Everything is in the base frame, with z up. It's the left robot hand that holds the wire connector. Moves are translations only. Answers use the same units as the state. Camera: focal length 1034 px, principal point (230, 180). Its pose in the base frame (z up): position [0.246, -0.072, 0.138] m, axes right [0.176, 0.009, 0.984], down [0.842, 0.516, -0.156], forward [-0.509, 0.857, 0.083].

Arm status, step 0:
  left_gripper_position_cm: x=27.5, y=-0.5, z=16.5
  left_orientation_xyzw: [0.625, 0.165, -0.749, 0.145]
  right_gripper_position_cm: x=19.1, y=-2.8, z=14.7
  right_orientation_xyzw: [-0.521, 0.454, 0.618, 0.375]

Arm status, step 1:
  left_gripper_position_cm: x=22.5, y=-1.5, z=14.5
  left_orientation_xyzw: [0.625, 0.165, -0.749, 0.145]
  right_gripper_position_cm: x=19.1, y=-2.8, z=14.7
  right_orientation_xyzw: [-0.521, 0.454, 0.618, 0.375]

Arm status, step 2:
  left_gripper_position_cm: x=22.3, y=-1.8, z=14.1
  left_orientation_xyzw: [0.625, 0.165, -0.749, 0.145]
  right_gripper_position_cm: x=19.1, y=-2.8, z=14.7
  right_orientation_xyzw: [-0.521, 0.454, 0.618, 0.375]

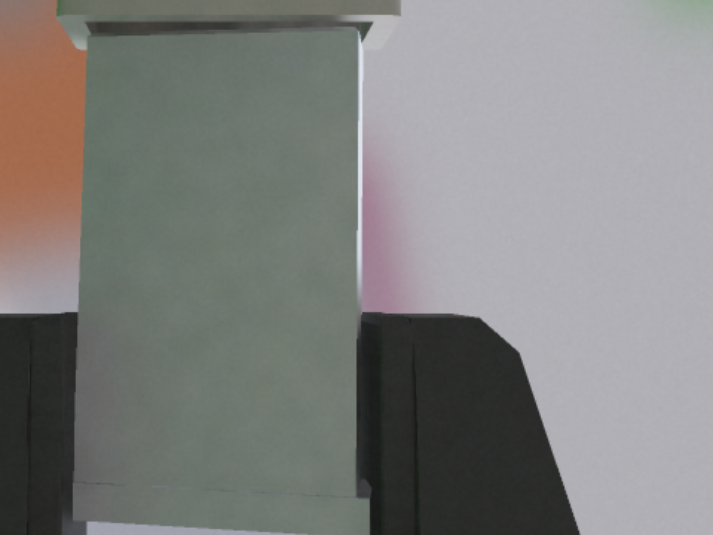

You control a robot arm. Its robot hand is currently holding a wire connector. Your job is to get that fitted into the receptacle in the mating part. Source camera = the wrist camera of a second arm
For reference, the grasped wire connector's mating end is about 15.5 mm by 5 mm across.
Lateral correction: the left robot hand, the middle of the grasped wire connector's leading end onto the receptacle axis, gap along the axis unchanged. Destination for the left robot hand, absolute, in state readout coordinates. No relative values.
x=22.3, y=-1.8, z=14.1
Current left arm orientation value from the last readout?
[0.625, 0.165, -0.749, 0.145]
